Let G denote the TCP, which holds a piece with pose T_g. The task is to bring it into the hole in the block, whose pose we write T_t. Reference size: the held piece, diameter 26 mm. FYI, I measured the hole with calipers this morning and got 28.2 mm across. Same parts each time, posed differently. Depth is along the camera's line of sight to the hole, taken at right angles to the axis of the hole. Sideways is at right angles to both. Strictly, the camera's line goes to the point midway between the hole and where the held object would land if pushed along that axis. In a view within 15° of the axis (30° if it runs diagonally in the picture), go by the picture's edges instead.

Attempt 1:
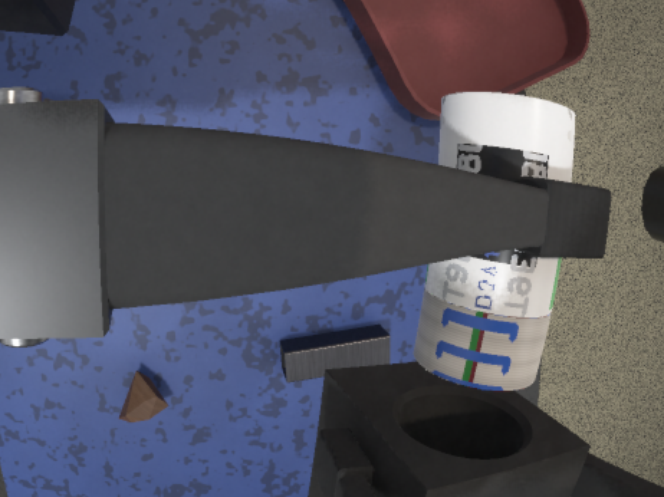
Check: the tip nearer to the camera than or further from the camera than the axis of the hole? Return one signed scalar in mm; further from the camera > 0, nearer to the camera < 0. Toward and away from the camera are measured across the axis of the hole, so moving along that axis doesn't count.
0.2

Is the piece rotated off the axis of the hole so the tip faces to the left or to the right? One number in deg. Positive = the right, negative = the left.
-1

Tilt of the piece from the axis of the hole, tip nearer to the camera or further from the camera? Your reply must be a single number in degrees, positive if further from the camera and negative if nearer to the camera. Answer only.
-1

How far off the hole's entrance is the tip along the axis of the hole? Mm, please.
12.0 mm

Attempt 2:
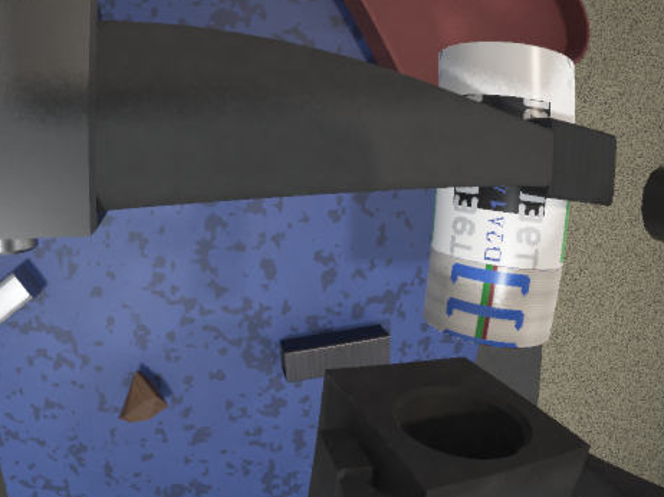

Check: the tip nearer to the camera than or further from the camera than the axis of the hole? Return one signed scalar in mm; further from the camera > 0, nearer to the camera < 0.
-0.1

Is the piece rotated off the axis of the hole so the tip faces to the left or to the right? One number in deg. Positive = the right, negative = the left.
0

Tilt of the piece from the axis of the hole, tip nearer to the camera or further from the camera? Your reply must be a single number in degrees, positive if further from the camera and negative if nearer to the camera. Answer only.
0

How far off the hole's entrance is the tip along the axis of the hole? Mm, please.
20.5 mm

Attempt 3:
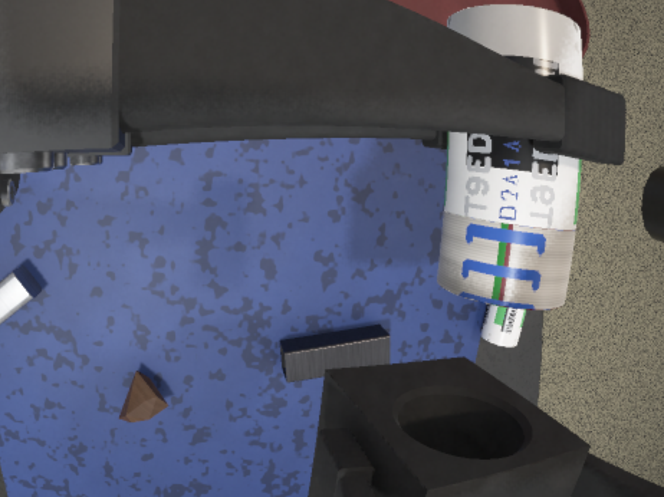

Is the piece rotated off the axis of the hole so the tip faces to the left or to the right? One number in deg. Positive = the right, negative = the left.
0

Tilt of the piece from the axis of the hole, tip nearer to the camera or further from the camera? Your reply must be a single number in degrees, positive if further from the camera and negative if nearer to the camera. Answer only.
0

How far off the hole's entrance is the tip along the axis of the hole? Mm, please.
27.3 mm

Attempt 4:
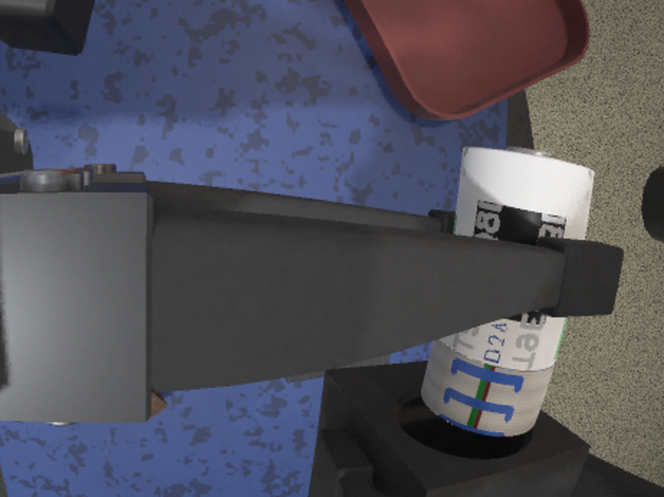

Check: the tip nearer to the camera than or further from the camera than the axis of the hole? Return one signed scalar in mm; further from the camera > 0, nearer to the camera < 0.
2.1

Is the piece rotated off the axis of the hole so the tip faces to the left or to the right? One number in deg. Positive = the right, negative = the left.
-3

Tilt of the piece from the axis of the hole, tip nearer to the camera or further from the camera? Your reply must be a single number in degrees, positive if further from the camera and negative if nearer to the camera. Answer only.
0

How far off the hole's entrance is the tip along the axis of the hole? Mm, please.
2.8 mm

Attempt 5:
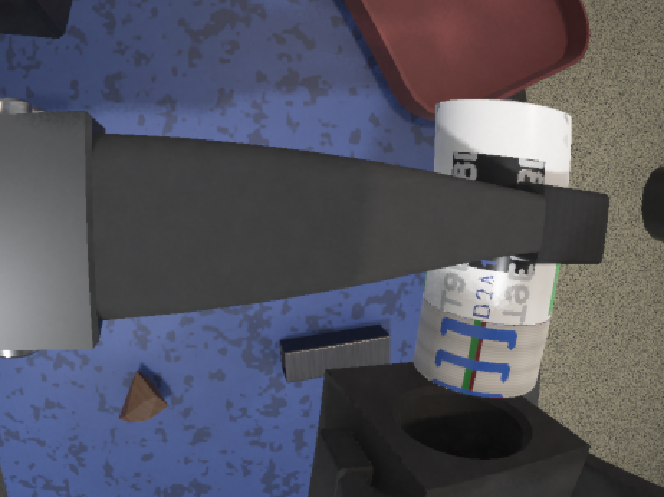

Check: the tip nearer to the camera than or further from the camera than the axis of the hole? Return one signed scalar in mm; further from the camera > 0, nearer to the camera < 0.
0.0

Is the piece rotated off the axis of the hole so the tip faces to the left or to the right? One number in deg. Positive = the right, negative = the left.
0

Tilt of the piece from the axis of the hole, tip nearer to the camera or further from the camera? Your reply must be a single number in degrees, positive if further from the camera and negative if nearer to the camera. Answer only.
0

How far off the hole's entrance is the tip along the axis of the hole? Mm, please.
10.8 mm

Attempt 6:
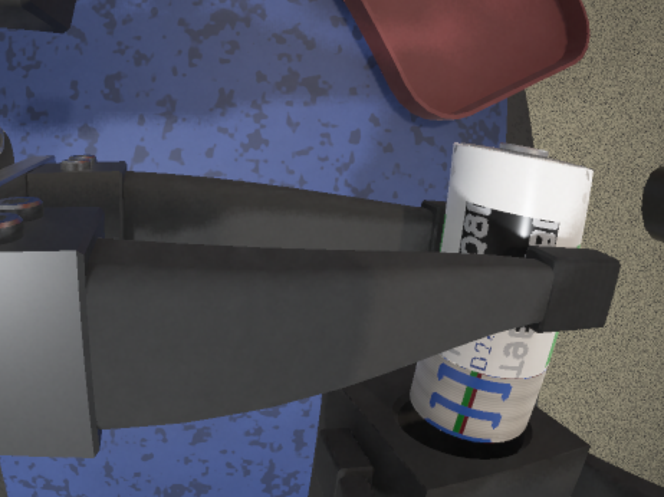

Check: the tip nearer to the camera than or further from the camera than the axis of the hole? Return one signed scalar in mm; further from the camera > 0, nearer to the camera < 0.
-0.4

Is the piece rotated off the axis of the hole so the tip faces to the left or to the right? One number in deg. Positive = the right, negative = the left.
-4

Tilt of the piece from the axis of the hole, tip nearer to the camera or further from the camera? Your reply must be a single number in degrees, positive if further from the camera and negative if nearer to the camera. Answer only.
4

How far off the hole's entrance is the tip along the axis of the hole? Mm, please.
3.2 mm

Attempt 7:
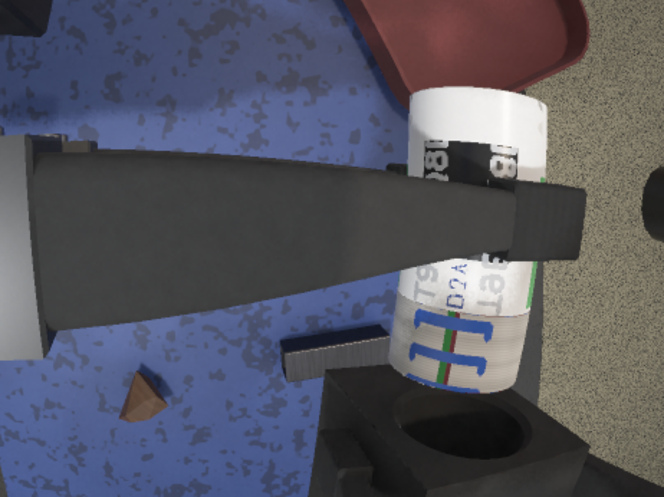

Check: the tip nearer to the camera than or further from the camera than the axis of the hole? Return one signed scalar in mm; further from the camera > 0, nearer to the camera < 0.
-3.5

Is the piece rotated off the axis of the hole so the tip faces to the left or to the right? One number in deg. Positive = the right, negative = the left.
0

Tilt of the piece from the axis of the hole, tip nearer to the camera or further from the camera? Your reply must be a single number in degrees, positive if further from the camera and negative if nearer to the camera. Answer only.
-3

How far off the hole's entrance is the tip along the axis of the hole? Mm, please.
11.8 mm

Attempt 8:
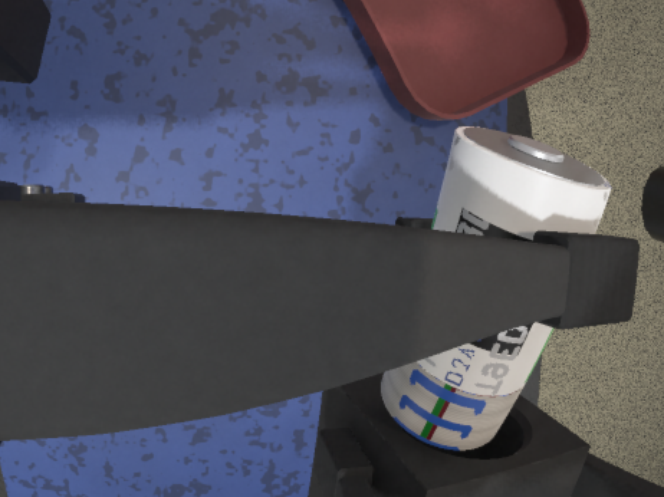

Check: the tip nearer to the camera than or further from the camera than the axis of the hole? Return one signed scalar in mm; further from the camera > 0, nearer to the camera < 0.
-4.7

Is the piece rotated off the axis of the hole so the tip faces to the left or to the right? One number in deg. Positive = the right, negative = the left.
-12

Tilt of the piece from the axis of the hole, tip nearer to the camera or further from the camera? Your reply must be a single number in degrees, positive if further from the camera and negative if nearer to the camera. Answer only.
14

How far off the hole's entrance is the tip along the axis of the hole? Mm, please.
5.1 mm
